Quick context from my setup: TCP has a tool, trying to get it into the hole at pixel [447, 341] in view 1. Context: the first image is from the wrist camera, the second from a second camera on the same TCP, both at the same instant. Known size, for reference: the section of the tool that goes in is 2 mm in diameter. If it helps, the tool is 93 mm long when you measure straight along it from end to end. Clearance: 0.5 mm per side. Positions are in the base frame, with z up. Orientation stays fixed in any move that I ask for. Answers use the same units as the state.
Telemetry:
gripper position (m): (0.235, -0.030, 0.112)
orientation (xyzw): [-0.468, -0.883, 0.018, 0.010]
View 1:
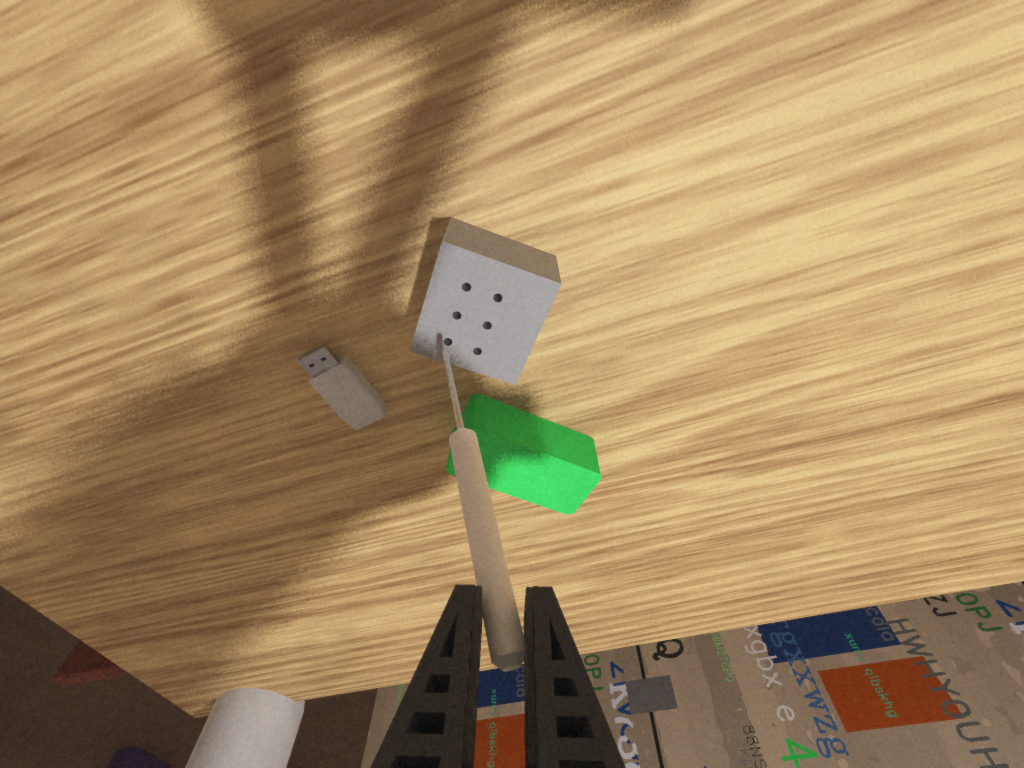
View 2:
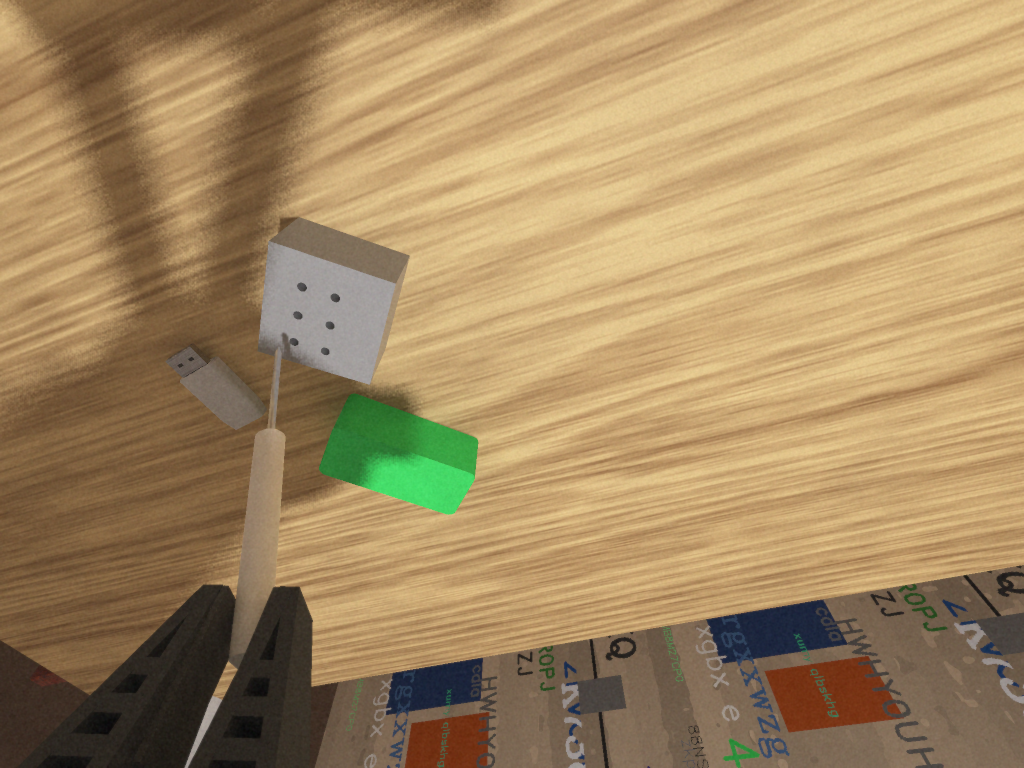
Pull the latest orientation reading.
[-0.468, -0.883, 0.018, 0.010]

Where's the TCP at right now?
(0.235, -0.030, 0.112)
